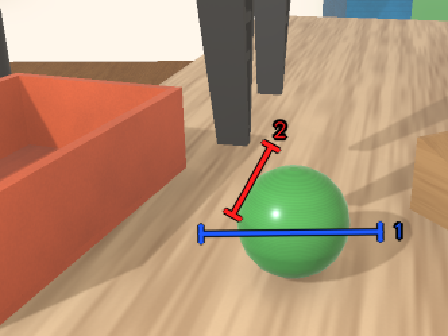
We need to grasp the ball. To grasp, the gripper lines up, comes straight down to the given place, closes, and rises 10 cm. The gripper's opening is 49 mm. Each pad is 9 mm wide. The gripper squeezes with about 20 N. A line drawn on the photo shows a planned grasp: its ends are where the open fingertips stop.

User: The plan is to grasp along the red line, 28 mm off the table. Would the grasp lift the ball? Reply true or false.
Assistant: false
